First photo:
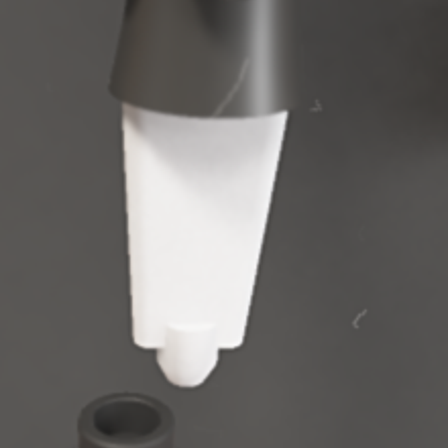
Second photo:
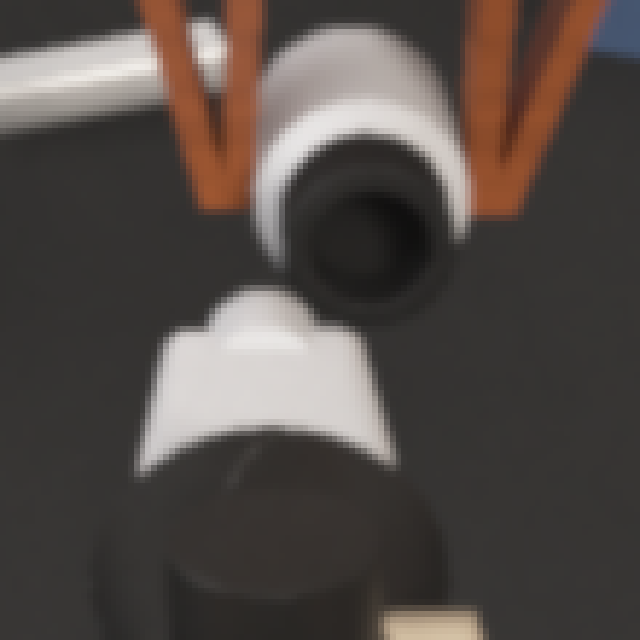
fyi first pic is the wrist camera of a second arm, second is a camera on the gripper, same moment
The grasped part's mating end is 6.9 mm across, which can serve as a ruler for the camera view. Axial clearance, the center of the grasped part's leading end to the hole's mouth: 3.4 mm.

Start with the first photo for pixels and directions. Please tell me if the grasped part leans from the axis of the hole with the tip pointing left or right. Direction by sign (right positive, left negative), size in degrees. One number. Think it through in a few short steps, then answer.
Tip at [185, 375]
30 mm back along its center line: [204, 115]
If it were straight, that would be at [199, 113]
The difference has a component of 5.1 px right
At about 10.37 px/mm, that's 5.1 / 10.37 = 0.5 mm
Its rear end leans asin(0.5 / 30) = 1° that way, so its tip points left
Answer: -1

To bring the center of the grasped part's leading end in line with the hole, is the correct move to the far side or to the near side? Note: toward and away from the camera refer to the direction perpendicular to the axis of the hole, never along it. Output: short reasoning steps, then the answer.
The first photo: tip at [185, 375], hole at [126, 417]
The second photo: tip at [262, 324], hole at [370, 249]
Let g be the gap along the axis, d the offset away from the first photo's camera, and s the offset to the right in the first photo
s ≈ 6.7 mm
In the first photo it looks 5.0 mm out along the axis: 0.82 g + 0.58 d - 0.02 s = 5.0
In the second photo it looks 3.5 mm out along the axis: 0.41 g + 0.88 d - 0.23 s = 3.5
Solving: g = 3.3 mm, d = 4.2 mm
Answer: Near side

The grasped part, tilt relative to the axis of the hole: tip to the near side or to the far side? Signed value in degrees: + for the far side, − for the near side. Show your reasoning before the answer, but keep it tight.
Tip at [185, 375]
30 mm back along its center line: [204, 115]
If it were straight, that would be at [199, 113]
The difference has a component of 1.4 px to the near side
At about 2.94 px/mm, that's 1.4 / 2.94 = 0.5 mm
Its rear end leans asin(0.5 / 30) = 1° that way, so its tip points to the far side
Answer: 1
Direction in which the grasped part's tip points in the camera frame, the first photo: [-0.03, 0.81, 0.59]
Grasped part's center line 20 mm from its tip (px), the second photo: [267, 472]
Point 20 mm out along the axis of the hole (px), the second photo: [393, 392]
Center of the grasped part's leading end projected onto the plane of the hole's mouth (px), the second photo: [261, 301]
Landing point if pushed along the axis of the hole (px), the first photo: [184, 399]
